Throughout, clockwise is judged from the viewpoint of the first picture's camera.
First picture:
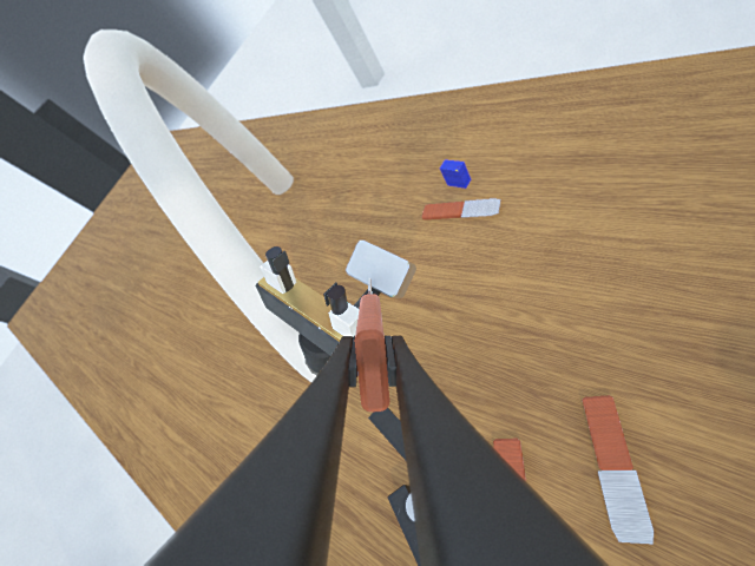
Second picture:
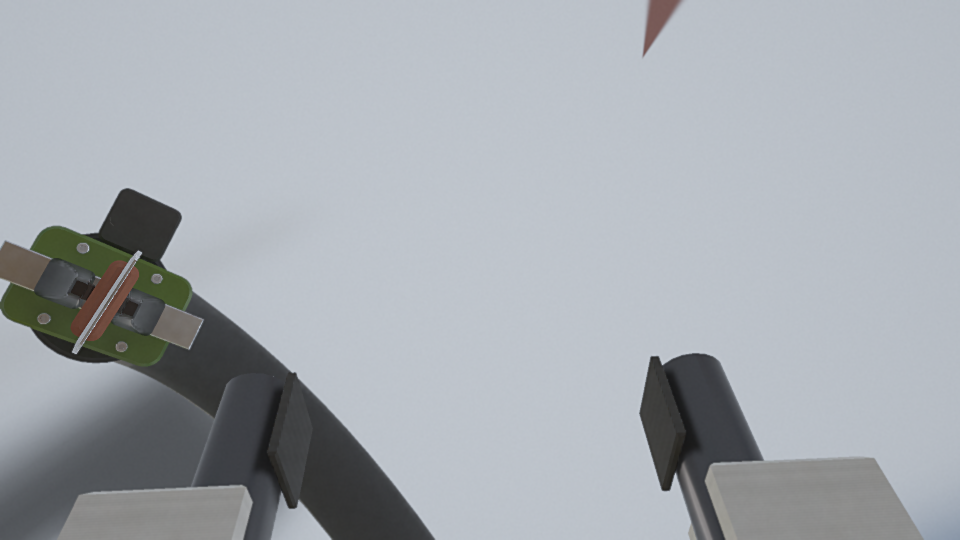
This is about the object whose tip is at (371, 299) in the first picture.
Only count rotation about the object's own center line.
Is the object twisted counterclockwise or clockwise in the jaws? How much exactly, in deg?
counterclockwise, 4.7 deg

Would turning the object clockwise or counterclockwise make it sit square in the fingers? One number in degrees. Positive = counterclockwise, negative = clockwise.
-4.7
